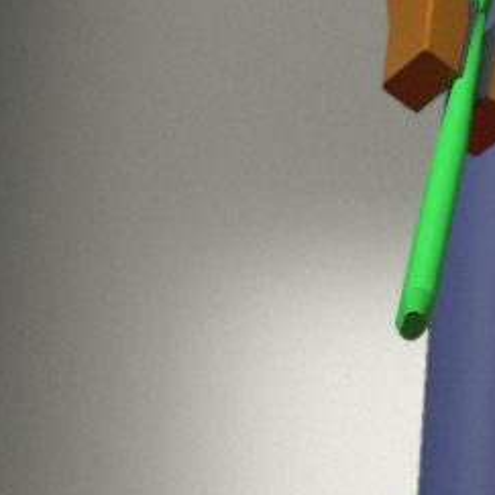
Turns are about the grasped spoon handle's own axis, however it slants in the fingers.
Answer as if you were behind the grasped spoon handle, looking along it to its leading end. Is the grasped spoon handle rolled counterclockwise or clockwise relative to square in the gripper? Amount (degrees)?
clockwise, 27.7 degrees
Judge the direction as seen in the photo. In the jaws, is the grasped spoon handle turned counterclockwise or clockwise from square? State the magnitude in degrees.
counterclockwise, 27.7 degrees
